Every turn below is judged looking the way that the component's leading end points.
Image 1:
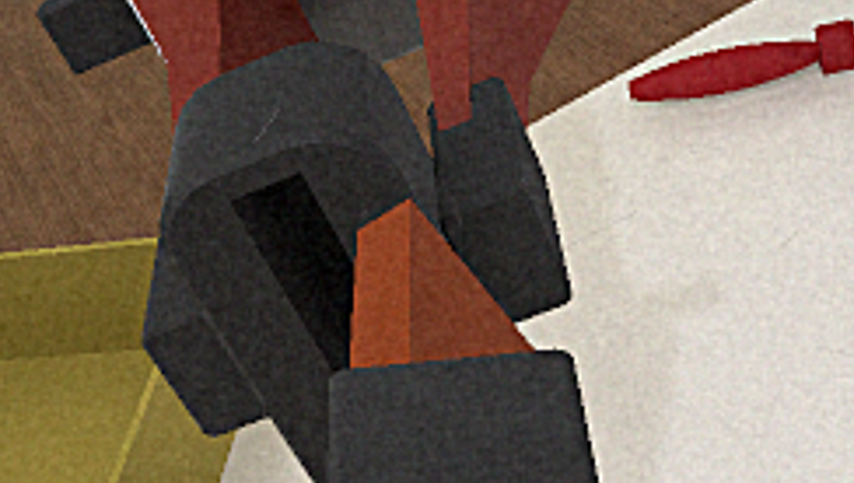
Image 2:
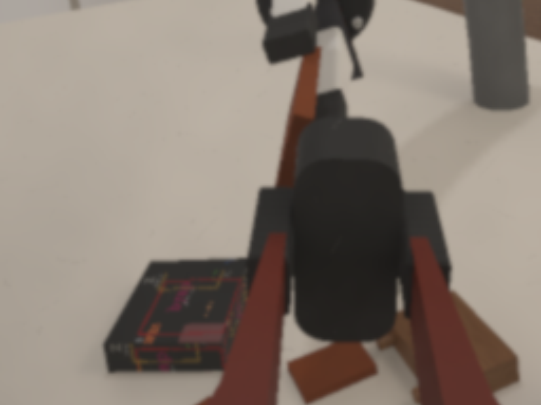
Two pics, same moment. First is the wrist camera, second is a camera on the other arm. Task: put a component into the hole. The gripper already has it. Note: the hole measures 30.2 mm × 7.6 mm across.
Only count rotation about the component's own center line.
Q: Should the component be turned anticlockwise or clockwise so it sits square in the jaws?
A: Clockwise

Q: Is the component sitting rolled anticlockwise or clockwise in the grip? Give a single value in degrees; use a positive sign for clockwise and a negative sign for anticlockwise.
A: -31

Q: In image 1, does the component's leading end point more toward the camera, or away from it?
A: Away
